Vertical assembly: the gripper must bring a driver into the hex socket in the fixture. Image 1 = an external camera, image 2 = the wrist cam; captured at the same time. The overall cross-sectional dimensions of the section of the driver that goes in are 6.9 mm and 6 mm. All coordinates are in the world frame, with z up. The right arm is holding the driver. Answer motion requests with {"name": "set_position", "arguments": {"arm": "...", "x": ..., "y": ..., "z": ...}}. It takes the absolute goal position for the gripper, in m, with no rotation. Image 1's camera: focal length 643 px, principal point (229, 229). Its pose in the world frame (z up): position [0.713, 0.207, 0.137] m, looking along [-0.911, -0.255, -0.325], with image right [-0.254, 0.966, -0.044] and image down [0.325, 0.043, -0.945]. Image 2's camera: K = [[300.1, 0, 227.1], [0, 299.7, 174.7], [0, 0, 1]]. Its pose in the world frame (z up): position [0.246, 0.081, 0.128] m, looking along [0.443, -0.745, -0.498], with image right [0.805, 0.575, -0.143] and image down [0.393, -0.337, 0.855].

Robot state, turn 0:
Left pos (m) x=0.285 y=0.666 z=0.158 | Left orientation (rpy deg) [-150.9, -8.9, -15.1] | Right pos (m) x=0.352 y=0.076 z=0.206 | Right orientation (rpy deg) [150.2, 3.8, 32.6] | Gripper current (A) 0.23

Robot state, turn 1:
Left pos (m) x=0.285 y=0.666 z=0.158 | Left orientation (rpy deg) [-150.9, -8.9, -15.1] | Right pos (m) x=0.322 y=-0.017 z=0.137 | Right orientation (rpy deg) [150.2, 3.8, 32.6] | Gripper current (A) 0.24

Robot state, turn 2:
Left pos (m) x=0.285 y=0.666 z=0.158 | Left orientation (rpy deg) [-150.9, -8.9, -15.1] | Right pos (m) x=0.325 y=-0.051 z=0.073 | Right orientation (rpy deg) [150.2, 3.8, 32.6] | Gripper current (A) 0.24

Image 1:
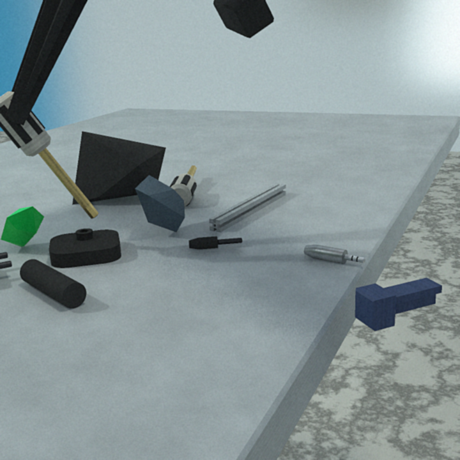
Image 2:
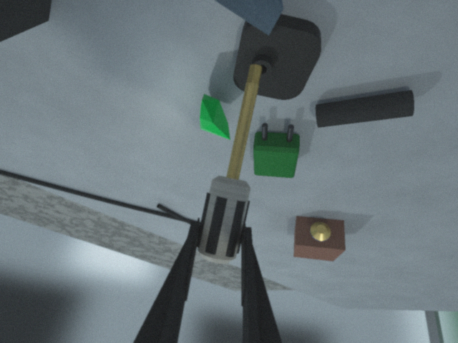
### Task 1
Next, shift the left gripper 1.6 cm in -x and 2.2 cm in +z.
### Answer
{"name": "set_position", "arguments": {"arm": "left", "x": 0.269, "y": 0.666, "z": 0.180}}
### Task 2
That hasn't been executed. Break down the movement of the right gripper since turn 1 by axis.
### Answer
x=0.003 y=-0.034 z=-0.064
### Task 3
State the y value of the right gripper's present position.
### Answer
-0.051 m
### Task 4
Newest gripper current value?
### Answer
0.24 A
